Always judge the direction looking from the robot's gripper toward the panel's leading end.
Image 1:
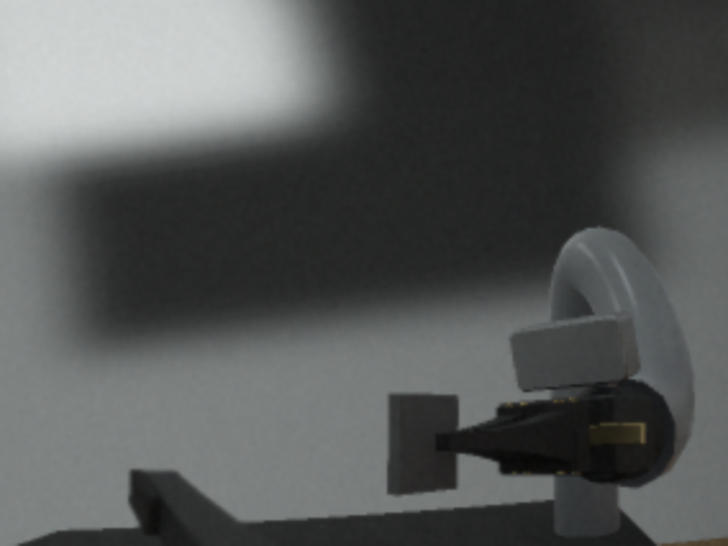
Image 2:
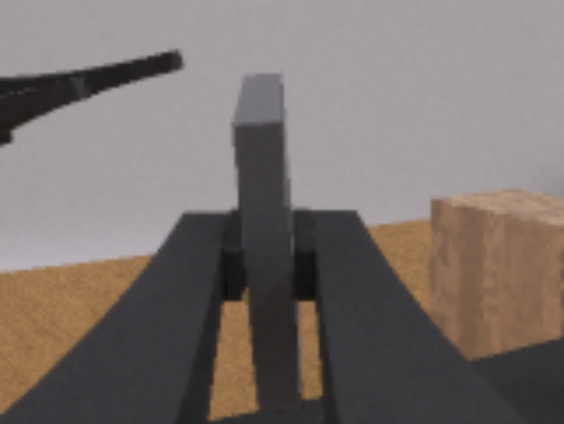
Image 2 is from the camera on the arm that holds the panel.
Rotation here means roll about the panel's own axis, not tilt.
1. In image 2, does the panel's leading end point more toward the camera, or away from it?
away

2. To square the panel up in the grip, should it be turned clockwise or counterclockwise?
clockwise

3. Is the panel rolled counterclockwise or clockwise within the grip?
counterclockwise
